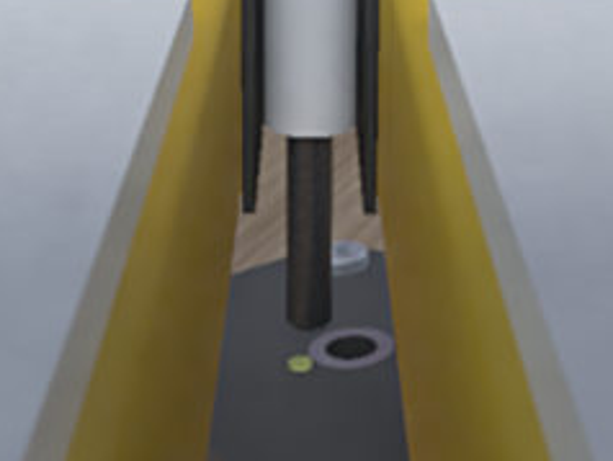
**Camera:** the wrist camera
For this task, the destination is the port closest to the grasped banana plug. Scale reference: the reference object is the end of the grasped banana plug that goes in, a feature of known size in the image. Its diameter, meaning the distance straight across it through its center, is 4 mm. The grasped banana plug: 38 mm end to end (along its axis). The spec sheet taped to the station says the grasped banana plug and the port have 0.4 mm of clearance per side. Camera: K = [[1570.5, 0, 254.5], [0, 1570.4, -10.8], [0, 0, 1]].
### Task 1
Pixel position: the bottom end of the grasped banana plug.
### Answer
[308, 324]
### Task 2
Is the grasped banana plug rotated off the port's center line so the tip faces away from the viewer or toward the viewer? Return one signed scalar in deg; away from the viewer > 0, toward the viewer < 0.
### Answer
-2
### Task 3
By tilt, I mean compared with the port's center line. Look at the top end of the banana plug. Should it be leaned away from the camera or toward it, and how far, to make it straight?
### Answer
Toward the camera, 2 degrees
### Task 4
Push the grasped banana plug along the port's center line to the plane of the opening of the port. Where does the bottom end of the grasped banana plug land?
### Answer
[313, 368]
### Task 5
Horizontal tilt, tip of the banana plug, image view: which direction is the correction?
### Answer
Right
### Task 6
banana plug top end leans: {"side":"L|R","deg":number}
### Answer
{"side":"R","deg":6}
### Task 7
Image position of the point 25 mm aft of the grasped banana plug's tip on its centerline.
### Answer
[310, 41]
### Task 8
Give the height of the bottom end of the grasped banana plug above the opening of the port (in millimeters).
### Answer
4.1 mm
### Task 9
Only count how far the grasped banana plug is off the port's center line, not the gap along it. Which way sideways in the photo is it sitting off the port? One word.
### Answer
left
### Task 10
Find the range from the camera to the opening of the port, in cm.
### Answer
14.2 cm
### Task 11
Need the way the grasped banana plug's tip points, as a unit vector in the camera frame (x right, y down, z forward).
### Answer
[0.00, 0.98, 0.21]
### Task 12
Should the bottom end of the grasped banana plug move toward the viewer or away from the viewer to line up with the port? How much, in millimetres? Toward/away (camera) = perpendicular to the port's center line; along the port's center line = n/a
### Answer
away, 3.1 mm
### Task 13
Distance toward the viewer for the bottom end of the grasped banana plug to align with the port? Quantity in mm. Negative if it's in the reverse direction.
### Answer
-3.1
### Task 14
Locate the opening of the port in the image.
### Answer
[351, 347]
